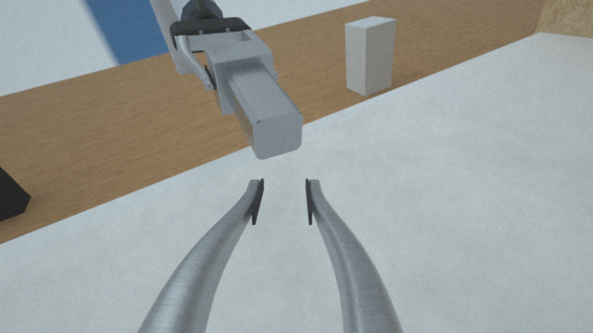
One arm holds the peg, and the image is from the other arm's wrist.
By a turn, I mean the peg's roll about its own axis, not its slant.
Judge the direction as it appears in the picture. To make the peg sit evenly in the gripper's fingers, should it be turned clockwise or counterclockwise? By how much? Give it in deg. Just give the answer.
clockwise, 2 degrees
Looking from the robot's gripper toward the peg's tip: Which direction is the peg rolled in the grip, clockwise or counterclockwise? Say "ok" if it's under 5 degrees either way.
ok
